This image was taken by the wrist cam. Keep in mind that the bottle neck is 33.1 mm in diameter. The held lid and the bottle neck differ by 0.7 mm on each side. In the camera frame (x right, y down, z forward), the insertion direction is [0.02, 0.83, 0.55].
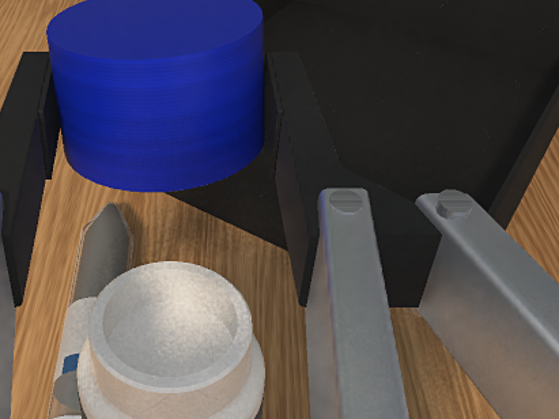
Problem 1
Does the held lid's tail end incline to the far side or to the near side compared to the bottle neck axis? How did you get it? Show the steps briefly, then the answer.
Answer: If it were straight, the held lid would be seen about 54° from end-on
It's seen about 62° from end-on
Its tail end leans 62 - 54 = 8° to the far side, so its leading end points to the near side
So: Far side
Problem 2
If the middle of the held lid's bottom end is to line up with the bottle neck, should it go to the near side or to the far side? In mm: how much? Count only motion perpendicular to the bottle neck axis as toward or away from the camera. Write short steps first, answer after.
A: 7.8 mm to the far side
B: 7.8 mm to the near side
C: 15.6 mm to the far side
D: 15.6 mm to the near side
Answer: Leading end at (164,139), bottle neck at (169,319)
Gap along the axis ≈ 33.4 mm
Pushed straight on, it lands at (167,262)
Its miss has a component of 56.7 px to the far side
Scale that way ≈ 3.63 px/mm
Offset = 56.7 / 3.63 = 15.6 mm
So: D
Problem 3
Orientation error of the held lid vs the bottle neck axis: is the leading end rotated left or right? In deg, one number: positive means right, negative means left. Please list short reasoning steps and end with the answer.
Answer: Leading end at (164,139)
20 mm back along its center line: (156,42)
If it were straight, that would be at (161,49)
The difference has a component of 5.8 px left
At about 5.53 px/mm, that's 5.8 / 5.53 = 1.0 mm
Its tail end leans asin(1.0 / 20) = 3° that way, so its leading end points right
So: 3
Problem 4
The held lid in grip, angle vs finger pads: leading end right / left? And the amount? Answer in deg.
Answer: 4° right
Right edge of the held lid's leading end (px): (263,132)
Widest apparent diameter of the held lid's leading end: 200 px
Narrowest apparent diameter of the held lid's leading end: 95 px
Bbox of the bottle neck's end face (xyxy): [91, 261, 248, 387]
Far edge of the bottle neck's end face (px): (168,261)
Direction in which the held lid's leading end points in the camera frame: [0.07, 0.90, 0.43]
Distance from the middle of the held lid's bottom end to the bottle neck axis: 15.6 mm
